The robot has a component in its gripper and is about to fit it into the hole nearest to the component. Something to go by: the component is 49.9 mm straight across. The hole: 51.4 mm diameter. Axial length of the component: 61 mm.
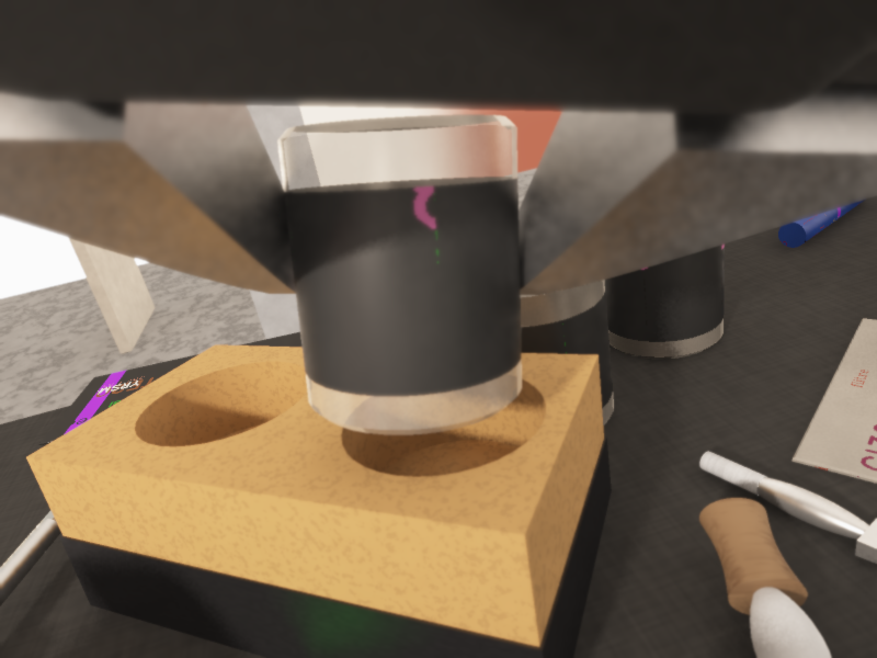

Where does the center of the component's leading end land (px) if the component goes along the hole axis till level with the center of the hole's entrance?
(422, 428)

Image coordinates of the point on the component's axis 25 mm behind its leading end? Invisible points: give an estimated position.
(409, 289)

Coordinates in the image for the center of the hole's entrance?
(442, 415)

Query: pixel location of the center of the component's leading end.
(416, 393)

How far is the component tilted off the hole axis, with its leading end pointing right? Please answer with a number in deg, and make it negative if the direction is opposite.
-6

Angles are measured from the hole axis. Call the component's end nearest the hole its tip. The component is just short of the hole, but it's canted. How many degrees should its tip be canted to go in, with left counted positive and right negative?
-6°

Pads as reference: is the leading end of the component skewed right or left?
right

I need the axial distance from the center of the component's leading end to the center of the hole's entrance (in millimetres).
9.6

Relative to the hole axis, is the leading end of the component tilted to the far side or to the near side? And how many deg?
5° to the near side

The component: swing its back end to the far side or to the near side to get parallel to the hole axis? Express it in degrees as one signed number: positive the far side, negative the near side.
-5

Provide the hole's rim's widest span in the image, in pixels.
207

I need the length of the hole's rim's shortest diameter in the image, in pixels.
102

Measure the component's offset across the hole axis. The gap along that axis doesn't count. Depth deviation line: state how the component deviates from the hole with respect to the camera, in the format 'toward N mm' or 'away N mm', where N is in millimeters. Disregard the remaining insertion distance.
toward 4.5 mm

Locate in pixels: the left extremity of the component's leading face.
(319, 401)

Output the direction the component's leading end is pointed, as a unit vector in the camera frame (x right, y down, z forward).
[0.06, 0.96, 0.26]

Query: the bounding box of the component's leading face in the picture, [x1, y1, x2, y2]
[318, 362, 512, 434]
